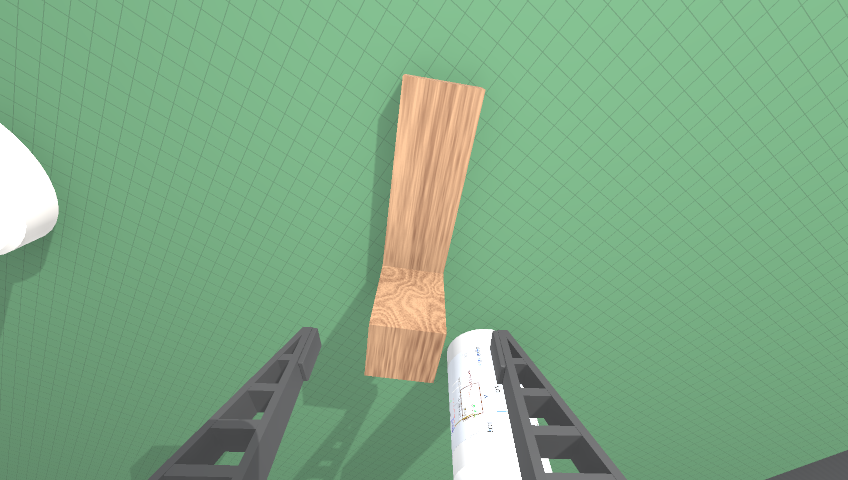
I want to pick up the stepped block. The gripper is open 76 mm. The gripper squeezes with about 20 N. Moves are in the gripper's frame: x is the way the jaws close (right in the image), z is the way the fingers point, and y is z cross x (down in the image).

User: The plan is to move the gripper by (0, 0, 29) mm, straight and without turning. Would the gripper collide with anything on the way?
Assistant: No
